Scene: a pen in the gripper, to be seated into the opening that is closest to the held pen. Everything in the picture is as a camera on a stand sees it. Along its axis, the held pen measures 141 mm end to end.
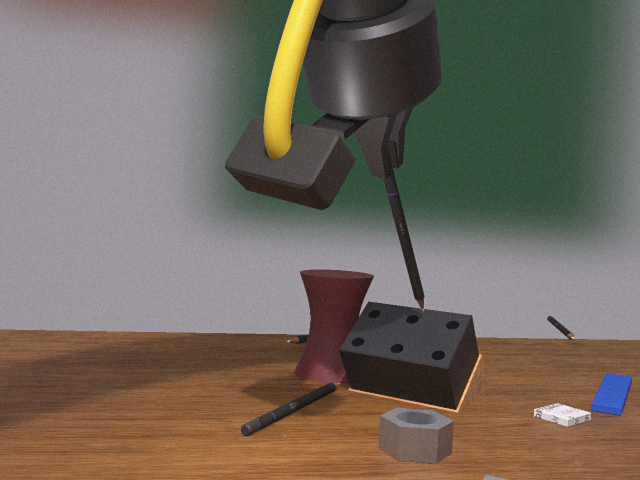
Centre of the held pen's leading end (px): [423, 311]
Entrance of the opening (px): [412, 319]
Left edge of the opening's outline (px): [406, 320]
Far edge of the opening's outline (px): [411, 315]
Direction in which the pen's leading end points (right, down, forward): [0.27, 0.78, 0.56]

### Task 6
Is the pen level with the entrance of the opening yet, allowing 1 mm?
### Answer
No
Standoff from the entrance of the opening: 7.6 mm
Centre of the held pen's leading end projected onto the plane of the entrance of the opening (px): [424, 318]
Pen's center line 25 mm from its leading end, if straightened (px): [417, 285]

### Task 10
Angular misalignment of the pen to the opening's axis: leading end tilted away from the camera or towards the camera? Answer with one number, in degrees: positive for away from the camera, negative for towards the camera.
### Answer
1

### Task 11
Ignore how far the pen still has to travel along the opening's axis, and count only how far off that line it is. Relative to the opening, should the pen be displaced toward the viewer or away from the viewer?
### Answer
Away from the viewer

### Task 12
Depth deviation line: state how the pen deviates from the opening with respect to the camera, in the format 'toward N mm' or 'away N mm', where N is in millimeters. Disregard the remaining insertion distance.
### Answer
toward 2.2 mm

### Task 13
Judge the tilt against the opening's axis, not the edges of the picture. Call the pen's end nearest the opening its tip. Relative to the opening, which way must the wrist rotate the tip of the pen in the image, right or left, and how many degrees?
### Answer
Left, 2 degrees

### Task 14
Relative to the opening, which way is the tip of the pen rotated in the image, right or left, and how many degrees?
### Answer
Right, 2 degrees
